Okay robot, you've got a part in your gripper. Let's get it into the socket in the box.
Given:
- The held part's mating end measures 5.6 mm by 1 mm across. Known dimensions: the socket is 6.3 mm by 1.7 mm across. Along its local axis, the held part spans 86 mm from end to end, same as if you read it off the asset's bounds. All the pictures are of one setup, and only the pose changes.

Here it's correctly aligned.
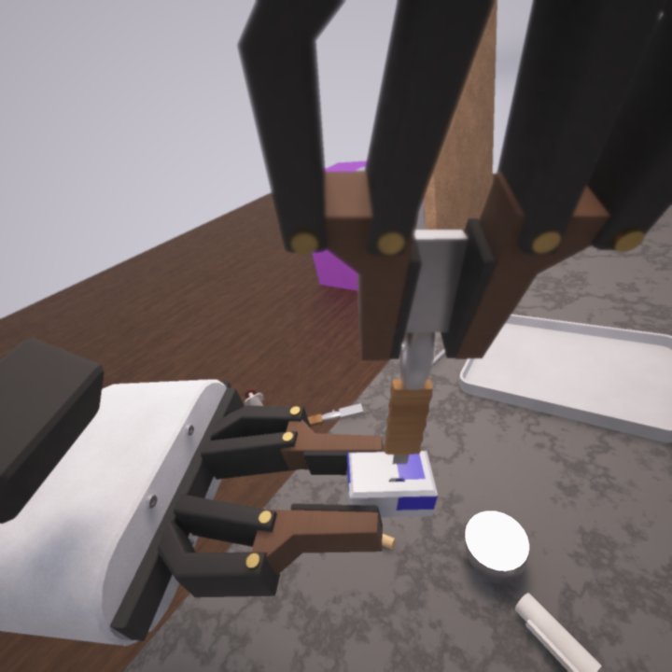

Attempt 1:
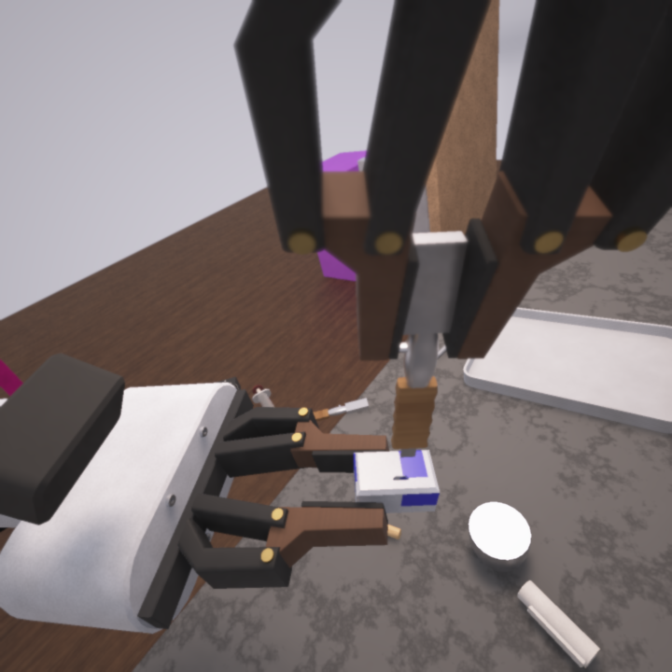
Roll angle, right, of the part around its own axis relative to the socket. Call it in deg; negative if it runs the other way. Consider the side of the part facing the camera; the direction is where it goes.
0
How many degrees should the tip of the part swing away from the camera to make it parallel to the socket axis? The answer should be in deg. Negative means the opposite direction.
-2
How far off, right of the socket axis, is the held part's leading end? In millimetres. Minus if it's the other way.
1.2
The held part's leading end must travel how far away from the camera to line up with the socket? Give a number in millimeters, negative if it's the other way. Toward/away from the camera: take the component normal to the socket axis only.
1.6
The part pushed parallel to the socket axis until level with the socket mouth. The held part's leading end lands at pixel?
(403, 482)

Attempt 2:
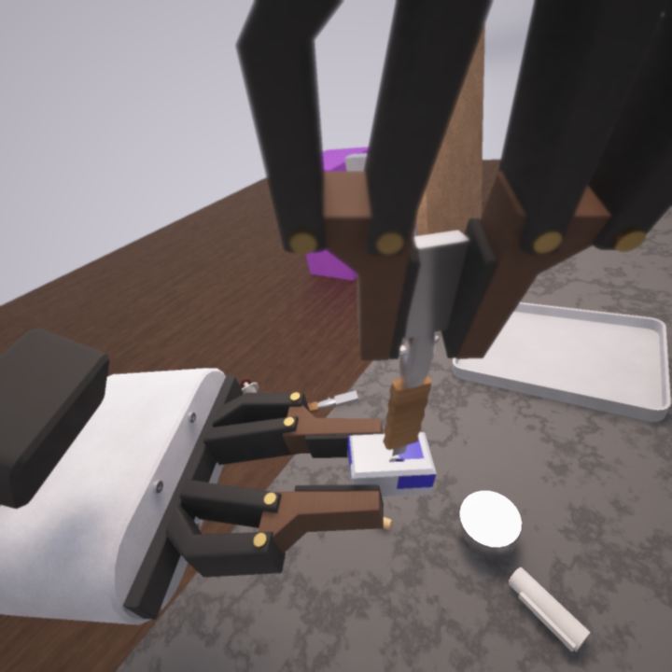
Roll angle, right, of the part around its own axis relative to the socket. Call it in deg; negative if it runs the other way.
15
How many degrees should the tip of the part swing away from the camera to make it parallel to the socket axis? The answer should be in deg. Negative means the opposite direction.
-2
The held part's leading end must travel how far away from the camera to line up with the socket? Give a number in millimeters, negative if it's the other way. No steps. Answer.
3.5
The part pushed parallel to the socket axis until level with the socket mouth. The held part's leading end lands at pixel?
(395, 467)
